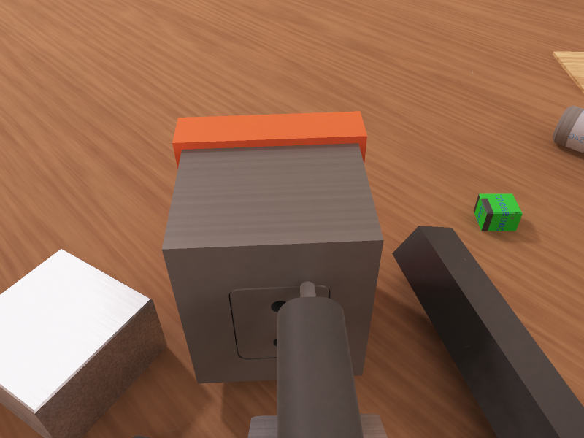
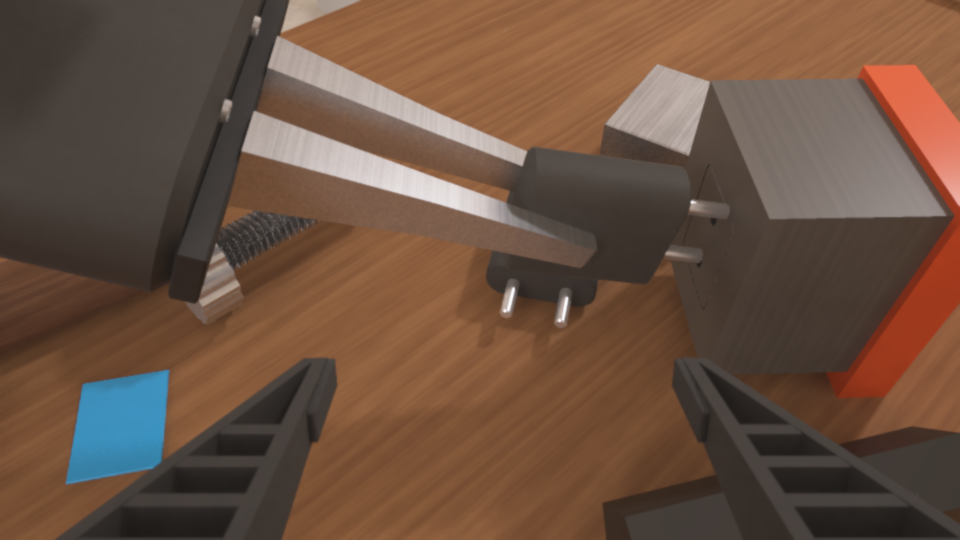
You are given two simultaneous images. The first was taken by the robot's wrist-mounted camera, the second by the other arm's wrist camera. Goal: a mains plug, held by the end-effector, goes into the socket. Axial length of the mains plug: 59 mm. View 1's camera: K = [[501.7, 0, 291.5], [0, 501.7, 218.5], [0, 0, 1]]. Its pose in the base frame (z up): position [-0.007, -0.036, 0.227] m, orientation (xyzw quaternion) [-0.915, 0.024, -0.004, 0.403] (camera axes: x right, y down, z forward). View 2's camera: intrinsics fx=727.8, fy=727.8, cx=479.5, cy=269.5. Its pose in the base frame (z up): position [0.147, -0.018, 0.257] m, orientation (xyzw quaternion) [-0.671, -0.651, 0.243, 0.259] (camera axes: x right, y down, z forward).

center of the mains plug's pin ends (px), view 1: [306, 310]
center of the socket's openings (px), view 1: [281, 325]
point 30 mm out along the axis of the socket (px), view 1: [284, 415]
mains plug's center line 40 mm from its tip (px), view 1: [315, 427]
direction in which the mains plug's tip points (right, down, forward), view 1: [-0.02, -0.54, 0.84]
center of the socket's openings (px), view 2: [706, 238]
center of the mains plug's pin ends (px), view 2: [713, 234]
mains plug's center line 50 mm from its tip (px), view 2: [548, 214]
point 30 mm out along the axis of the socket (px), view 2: [610, 240]
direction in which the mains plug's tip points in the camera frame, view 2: [0.98, 0.11, 0.14]
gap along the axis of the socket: 2.0 mm
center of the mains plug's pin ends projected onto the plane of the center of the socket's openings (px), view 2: [720, 234]
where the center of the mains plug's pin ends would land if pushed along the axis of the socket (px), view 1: [306, 304]
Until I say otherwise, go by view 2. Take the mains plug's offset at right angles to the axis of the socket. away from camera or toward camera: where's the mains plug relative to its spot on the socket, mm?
toward camera, 12.6 mm
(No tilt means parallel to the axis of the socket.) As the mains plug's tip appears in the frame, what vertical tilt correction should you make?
Tip tilted up
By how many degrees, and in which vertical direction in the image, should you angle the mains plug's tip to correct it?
7.6° up
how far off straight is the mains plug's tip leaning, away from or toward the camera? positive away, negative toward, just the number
+6.3°
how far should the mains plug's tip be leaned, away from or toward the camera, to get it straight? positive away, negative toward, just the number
-6.3°
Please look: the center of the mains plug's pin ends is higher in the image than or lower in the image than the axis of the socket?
higher
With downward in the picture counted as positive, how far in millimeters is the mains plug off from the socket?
-1.1 mm
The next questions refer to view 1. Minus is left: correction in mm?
-8.3 mm
